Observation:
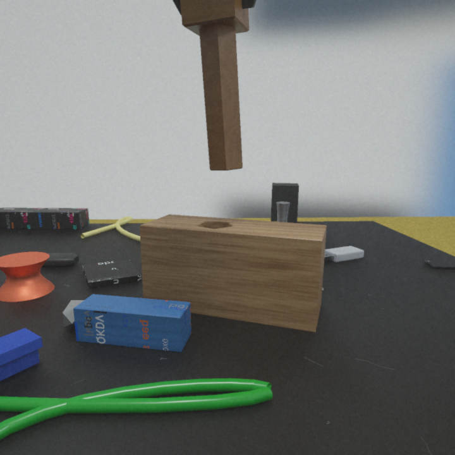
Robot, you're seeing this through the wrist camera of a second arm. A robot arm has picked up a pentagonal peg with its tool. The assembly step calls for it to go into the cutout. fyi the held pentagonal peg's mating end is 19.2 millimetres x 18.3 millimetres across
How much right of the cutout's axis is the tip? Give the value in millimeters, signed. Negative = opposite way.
7

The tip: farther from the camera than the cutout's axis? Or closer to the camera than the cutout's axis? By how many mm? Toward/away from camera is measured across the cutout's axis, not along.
Unclear from this view: somewhere between 5 mm closer and 8 mm farther. I'd look again from closer, or from another side.

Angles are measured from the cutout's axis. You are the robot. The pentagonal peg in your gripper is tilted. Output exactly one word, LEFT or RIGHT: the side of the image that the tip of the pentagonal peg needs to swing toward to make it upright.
LEFT

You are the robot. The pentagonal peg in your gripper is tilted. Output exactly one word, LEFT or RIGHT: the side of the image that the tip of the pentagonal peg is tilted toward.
RIGHT

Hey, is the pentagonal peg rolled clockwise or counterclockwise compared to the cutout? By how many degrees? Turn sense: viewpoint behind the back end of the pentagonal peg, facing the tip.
1° counterclockwise

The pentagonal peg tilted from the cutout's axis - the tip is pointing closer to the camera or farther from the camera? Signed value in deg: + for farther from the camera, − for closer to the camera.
2
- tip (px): (226, 169)
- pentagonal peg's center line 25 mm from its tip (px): (223, 124)
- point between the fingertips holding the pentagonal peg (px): (216, 11)
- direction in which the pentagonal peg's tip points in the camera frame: [0.06, 0.96, 0.27]
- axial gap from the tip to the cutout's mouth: 33 mm
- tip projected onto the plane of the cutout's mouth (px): (225, 224)
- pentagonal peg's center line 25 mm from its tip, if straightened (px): (226, 124)
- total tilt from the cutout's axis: 4°
